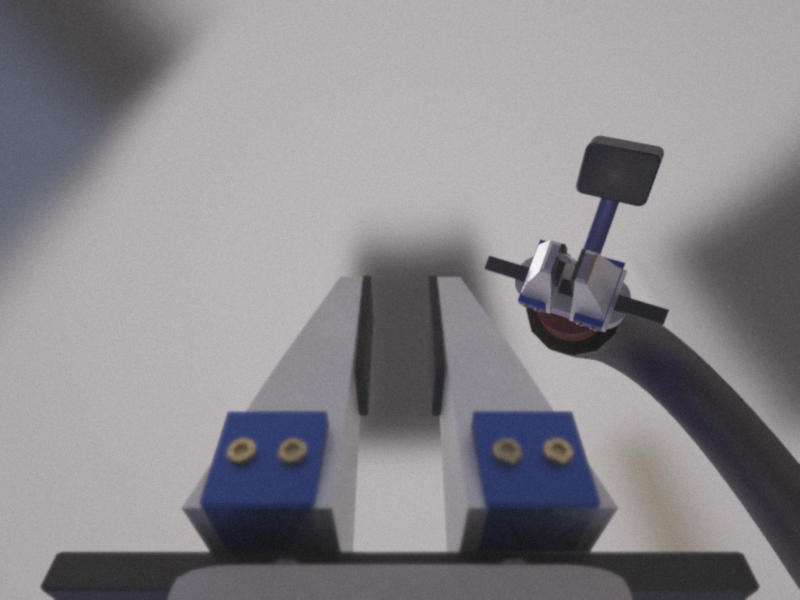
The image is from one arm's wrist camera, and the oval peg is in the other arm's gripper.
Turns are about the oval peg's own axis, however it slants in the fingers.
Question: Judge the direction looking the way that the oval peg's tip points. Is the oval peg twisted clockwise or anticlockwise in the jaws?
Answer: anticlockwise

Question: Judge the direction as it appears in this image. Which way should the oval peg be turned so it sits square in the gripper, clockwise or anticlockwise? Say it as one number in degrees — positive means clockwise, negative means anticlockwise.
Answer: -19

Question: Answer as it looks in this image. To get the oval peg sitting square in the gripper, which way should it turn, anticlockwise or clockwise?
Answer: anticlockwise
